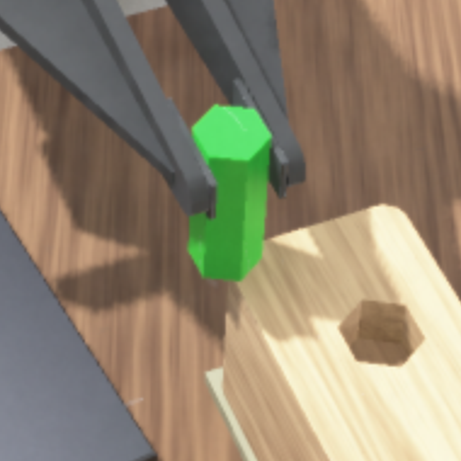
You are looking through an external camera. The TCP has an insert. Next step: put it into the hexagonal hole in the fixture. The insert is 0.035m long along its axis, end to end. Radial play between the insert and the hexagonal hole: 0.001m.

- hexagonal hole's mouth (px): [381, 333]
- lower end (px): [225, 254]
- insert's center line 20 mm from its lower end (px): [228, 185]
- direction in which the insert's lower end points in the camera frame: [-0.02, 0.76, 0.65]
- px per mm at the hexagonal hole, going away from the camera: 4.4
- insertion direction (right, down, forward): [-0.02, 0.76, 0.65]
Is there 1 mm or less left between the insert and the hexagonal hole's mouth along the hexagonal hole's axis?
yes
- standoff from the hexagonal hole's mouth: 0.1 mm
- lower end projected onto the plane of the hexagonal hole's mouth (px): [225, 254]
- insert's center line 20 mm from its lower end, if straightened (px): [228, 185]
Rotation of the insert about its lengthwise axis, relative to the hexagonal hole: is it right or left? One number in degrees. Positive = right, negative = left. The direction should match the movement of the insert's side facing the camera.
+2
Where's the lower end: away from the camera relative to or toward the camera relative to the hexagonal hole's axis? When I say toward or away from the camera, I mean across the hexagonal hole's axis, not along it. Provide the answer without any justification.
away
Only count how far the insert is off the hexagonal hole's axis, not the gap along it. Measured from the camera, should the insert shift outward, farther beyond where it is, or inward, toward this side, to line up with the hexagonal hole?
Inward
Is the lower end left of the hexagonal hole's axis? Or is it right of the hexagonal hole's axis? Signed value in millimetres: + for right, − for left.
-30.8
